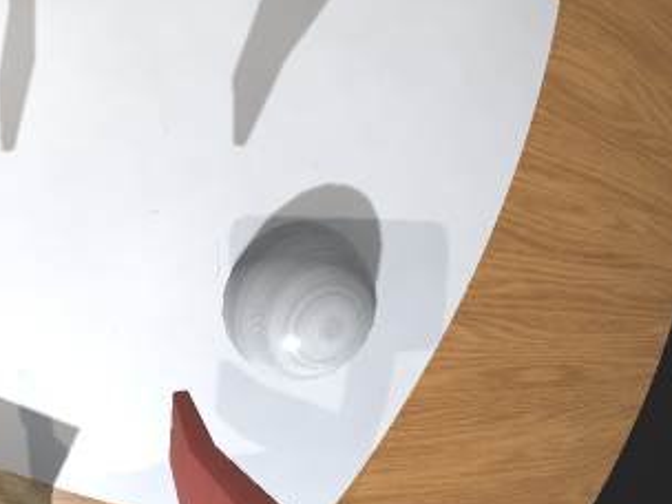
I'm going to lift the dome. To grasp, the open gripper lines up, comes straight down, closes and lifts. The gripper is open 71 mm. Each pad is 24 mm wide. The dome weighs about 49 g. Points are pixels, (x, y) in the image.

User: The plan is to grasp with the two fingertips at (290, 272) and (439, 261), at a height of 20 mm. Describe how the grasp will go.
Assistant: A finger hits the dome on the way in.
